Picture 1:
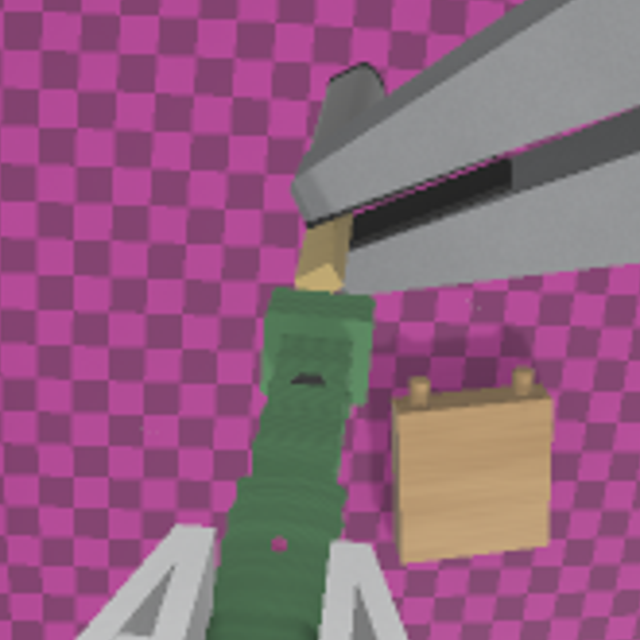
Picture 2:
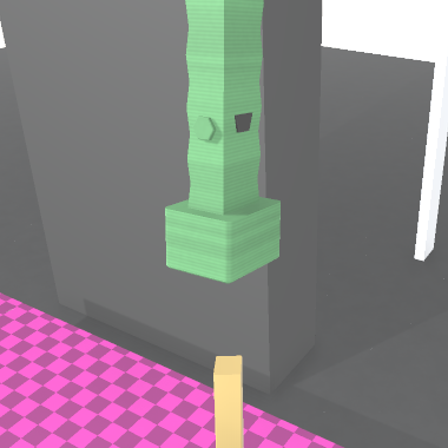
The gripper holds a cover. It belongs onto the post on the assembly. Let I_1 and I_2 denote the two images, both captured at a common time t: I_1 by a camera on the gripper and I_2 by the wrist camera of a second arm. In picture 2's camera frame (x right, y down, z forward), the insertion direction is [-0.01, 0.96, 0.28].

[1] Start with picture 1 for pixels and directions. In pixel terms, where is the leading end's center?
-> (321, 331)

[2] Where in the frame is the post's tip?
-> (318, 283)

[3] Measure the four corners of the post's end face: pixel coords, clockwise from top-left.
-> (293, 280), (330, 262), (343, 286), (307, 304)

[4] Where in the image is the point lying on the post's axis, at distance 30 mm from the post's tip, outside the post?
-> (299, 382)

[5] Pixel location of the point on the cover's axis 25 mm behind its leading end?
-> (304, 422)

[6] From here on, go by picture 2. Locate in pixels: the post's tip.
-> (228, 365)

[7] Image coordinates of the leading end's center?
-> (224, 262)

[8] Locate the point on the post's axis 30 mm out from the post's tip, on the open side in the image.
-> (223, 174)

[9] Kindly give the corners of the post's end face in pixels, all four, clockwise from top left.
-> (216, 356), (242, 355), (240, 374), (213, 374)

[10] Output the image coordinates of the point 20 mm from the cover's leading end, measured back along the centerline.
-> (225, 123)

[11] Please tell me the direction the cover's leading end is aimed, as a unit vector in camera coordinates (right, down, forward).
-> [-0.04, 0.96, 0.29]

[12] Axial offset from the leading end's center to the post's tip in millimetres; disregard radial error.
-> 17.5 mm

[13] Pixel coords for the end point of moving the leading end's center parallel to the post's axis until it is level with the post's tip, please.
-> (227, 371)

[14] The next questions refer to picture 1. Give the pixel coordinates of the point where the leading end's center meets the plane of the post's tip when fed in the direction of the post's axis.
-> (330, 277)

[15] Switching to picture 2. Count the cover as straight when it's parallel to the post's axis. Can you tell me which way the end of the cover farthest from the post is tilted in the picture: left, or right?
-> Right

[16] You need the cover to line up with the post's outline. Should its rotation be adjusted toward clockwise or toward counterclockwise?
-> It should be adjusted toward counterclockwise.

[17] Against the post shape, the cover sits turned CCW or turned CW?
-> CW

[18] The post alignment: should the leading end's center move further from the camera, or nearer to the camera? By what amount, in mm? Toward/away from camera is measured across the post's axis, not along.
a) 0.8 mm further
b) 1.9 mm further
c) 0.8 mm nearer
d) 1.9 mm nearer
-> b

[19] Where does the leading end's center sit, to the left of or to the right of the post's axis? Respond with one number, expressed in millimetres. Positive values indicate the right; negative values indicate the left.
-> -0.2

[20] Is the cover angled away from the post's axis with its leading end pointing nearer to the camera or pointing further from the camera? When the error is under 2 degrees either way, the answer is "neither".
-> neither

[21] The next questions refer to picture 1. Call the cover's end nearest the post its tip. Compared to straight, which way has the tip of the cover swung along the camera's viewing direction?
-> Away from the camera

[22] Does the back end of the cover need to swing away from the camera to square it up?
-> Yes
